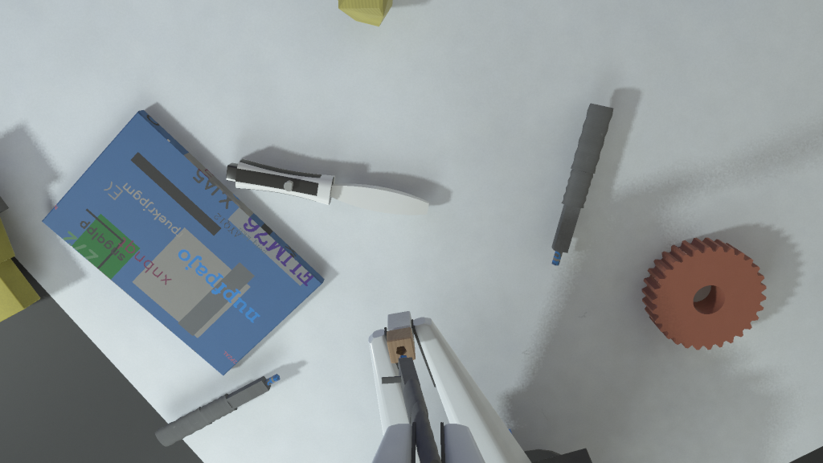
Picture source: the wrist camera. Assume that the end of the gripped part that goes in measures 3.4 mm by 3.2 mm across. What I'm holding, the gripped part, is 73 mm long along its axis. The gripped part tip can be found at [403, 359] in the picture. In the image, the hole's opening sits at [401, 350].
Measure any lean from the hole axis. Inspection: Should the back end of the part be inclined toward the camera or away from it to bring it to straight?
The back end should be inclined 7° away from the camera.

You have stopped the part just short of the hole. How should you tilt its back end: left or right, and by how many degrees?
Left, 5°

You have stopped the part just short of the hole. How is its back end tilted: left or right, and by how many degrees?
Right, 5°

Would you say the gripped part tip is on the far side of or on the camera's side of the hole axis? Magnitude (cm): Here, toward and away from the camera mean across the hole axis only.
Far side, 0.14 cm

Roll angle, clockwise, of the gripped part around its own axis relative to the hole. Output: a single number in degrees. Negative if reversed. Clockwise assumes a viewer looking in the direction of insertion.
+9

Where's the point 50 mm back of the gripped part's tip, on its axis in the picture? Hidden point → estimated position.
[421, 429]

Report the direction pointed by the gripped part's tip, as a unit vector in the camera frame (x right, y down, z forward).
[-0.11, -0.16, 0.98]

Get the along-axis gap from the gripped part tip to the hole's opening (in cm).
0.35 cm

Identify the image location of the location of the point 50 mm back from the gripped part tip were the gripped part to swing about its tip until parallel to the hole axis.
[405, 451]

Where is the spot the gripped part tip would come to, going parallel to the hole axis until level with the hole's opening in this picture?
[403, 354]

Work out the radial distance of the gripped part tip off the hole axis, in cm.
0.15 cm
